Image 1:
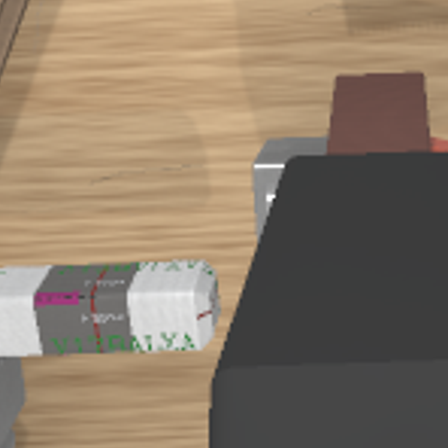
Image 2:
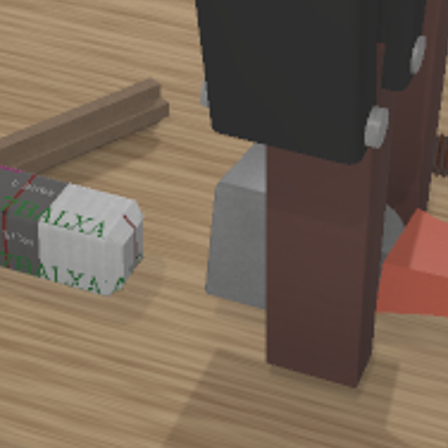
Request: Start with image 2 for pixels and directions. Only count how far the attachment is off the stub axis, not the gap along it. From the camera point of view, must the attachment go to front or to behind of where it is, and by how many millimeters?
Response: To front, 13.8 mm
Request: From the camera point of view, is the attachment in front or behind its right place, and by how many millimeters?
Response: Behind, 13.8 mm
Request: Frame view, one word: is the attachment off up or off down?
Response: up
